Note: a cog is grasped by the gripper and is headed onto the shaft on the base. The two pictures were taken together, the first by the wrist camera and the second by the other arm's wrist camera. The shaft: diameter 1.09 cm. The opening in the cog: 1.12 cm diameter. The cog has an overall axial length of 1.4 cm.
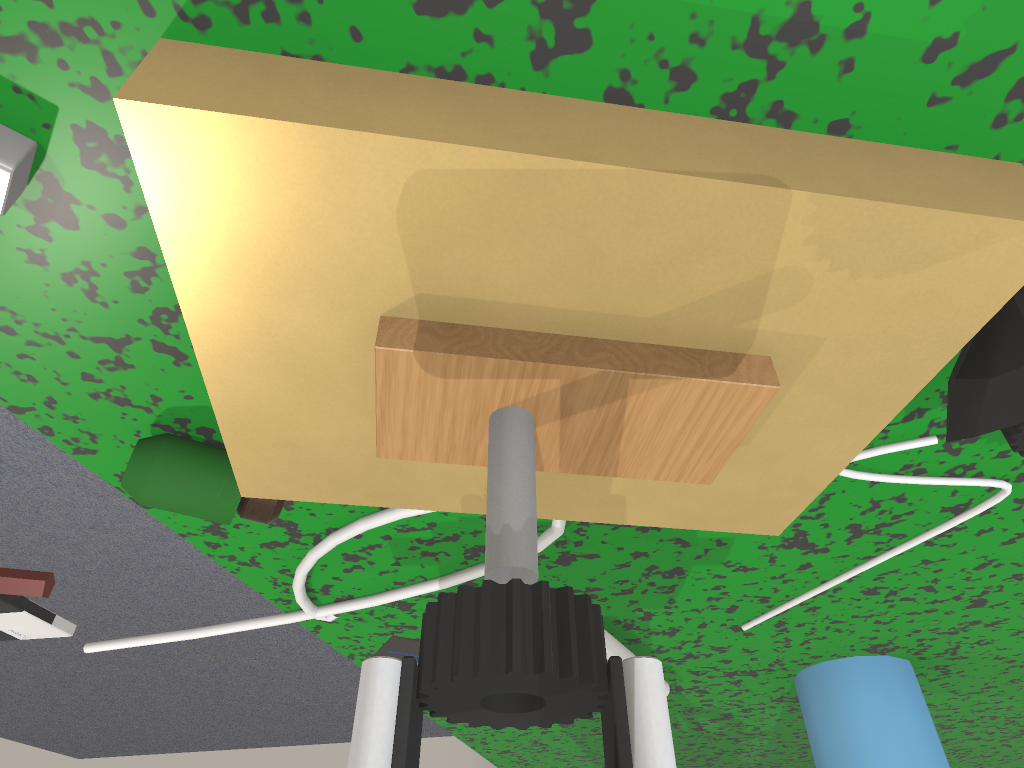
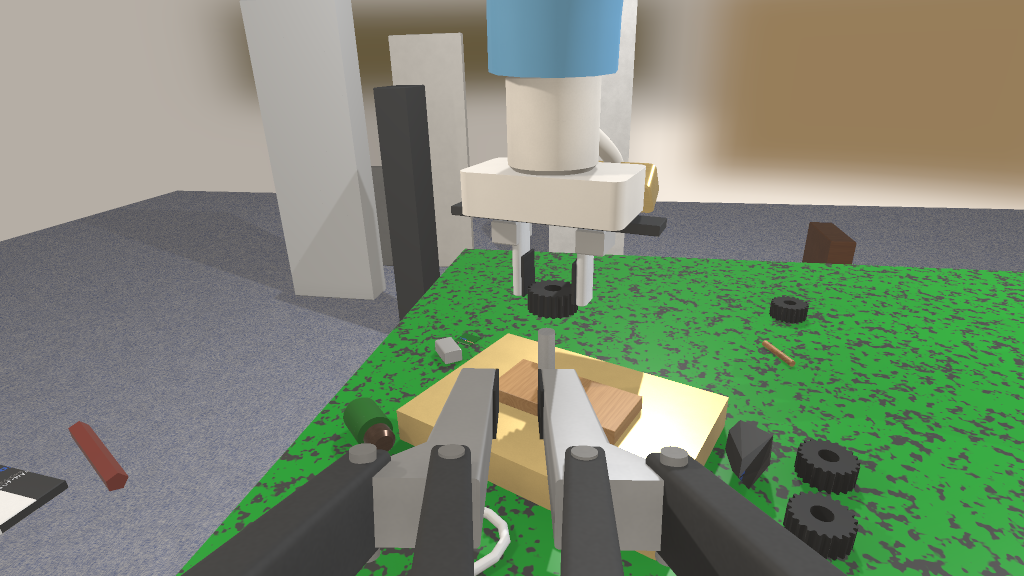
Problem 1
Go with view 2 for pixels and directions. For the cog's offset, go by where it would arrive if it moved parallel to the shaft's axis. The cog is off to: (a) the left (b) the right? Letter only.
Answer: b

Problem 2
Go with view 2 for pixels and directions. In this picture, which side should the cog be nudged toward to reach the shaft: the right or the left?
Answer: It should be nudged toward the left.

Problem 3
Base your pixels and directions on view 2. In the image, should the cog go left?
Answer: Yes

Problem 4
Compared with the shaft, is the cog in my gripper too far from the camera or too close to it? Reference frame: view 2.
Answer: It's too far from the camera.

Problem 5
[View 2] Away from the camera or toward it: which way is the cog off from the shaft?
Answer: away
